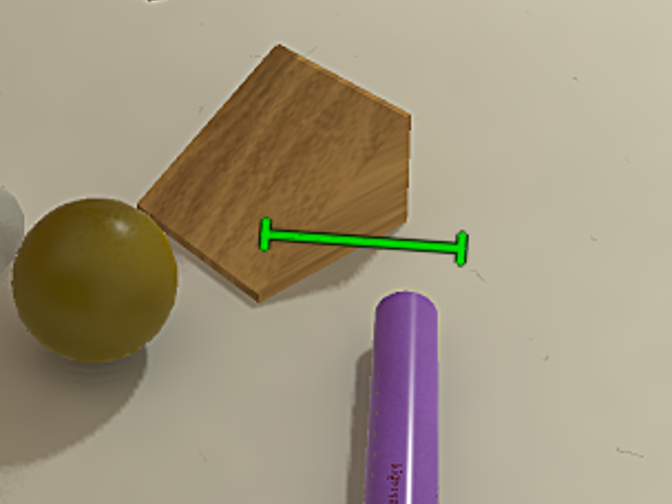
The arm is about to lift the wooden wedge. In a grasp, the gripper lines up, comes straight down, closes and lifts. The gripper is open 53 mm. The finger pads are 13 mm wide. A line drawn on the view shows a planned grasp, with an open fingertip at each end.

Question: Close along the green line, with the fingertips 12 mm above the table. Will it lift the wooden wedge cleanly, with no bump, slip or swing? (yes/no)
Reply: no
